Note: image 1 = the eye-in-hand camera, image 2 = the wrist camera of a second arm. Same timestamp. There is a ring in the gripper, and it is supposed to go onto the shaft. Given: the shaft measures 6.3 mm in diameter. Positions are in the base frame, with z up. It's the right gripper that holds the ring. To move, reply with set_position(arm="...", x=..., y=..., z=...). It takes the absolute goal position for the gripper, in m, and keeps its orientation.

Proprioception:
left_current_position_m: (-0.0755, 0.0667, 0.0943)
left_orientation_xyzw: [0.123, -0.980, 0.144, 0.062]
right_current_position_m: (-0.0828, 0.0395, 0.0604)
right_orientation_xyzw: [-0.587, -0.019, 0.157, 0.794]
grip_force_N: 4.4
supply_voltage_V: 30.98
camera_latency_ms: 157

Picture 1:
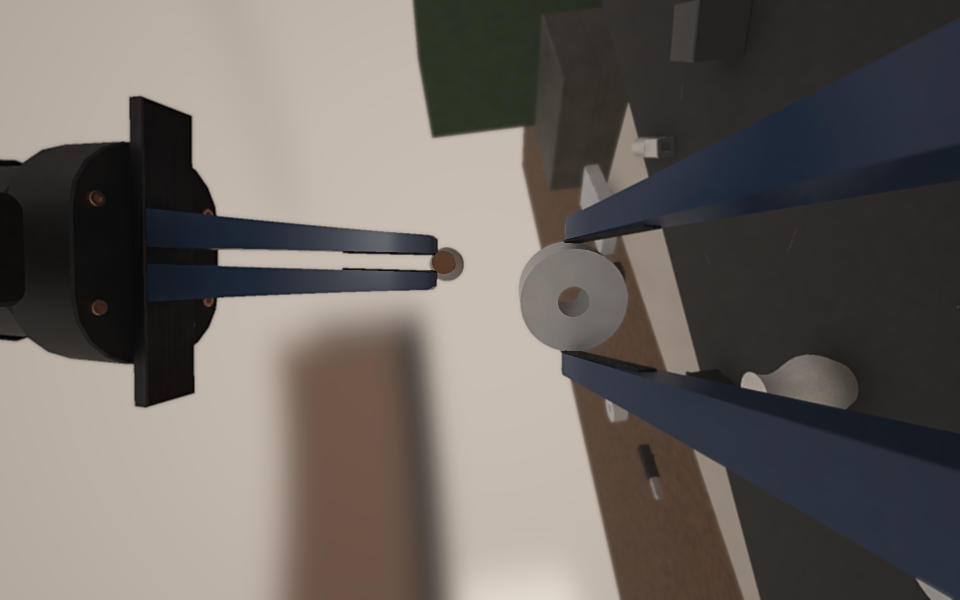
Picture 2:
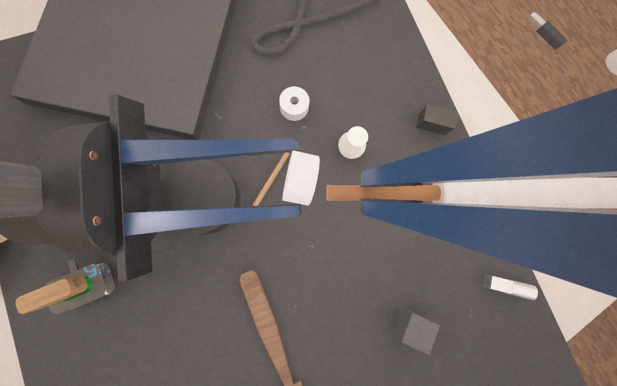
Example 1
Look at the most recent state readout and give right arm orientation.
[-0.587, -0.019, 0.157, 0.794]
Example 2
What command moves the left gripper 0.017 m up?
set_position(arm="left", x=-0.0755, y=0.0667, z=0.1113)
